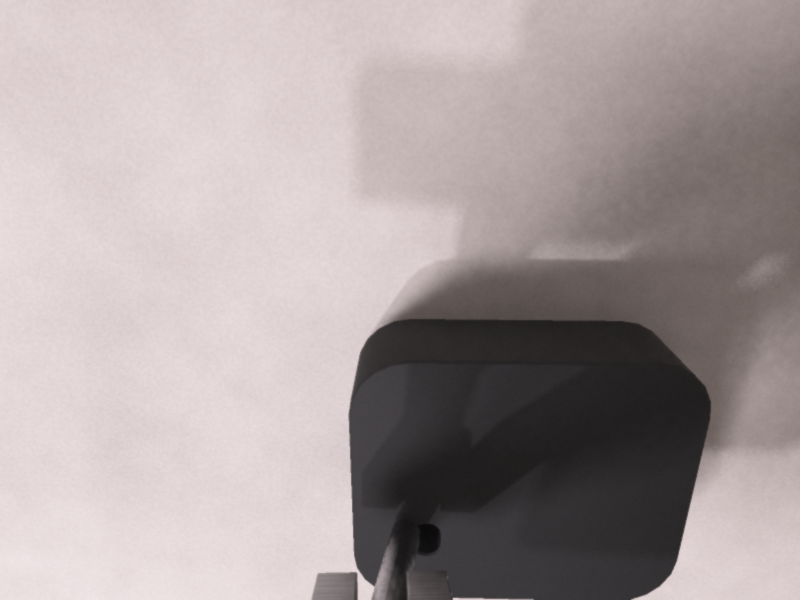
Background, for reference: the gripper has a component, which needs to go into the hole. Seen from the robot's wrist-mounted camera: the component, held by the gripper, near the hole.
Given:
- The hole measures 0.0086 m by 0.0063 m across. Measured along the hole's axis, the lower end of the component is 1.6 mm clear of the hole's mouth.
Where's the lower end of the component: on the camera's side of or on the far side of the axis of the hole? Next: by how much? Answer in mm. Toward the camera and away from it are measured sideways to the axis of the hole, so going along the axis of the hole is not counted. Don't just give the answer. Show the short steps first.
Tip at [406, 534], hole at [426, 539]
Gap along the axis ≈ 1.6 mm
Pushed straight in, it lands at [406, 528]
Its miss has a component of 11.1 px towards the camera
Scale that way ≈ 3.56 px/mm
Offset = 11.1 / 3.56 = 3.1 mm
So: 3.1 mm to the camera's side
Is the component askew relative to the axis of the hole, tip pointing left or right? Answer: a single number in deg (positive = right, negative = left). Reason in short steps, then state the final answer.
Tip at [406, 534]
10 mm back along its center line: [396, 571]
If it were straight, that would be at [405, 572]
The difference has a component of 9.0 px left
At about 5.01 px/mm, that's 9.0 / 5.01 = 1.8 mm
Its rear end leans asin(1.8 / 10) = 10° that way, so its tip points right
So: 10
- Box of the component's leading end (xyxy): [392, 519, 419, 549]
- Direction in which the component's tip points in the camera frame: [0.20, -0.35, 0.92]
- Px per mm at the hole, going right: 4.5
